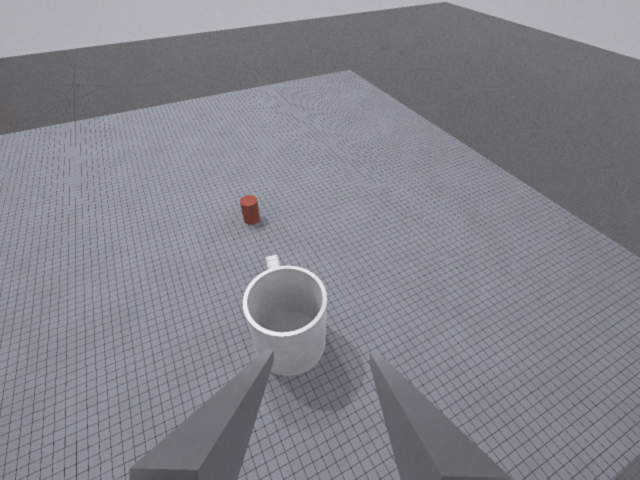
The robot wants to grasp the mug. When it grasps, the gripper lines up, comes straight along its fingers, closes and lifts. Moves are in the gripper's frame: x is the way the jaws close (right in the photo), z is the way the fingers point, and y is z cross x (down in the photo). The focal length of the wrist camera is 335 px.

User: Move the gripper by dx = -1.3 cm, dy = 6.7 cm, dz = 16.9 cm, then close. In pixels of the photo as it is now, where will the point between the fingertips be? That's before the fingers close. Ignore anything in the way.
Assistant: (307, 360)

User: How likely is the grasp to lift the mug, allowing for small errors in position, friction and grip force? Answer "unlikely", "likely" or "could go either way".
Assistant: unlikely
